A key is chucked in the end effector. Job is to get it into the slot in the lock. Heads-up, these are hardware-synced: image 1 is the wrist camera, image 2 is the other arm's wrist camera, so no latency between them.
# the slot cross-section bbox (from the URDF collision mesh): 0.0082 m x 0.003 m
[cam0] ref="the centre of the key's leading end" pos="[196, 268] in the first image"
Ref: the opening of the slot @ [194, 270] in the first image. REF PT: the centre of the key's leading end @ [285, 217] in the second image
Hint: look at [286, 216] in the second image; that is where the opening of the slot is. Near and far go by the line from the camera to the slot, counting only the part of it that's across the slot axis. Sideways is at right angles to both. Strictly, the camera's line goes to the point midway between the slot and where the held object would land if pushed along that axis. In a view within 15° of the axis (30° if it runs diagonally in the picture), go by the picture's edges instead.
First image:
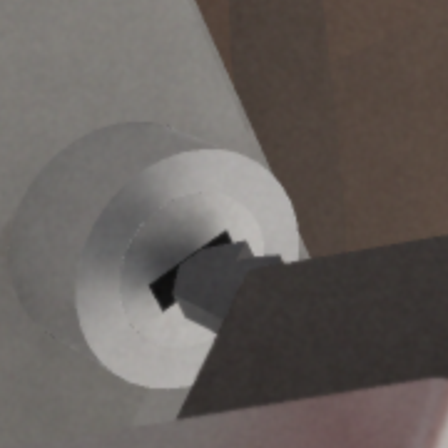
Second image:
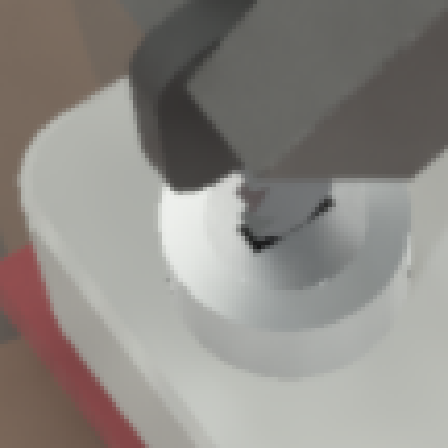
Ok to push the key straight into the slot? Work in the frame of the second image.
Yes. It's lined up and straight, so slide it straight in.
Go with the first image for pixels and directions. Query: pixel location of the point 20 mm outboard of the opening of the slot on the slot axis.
[340, 340]
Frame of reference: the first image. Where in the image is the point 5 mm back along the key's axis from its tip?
[230, 284]
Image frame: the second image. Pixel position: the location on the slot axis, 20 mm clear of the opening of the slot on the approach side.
[278, 111]
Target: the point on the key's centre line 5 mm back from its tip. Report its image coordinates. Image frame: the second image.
[283, 193]
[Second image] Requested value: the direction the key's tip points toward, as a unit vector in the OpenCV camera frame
[-0.13, 0.33, 0.94]
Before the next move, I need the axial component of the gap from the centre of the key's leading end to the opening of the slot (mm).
0.2 mm
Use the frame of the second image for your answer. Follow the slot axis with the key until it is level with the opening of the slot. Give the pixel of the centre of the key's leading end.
[285, 218]
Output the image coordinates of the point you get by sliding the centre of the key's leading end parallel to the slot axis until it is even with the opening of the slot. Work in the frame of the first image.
[195, 268]
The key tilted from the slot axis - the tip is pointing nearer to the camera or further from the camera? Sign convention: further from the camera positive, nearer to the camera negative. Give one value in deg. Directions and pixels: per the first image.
0
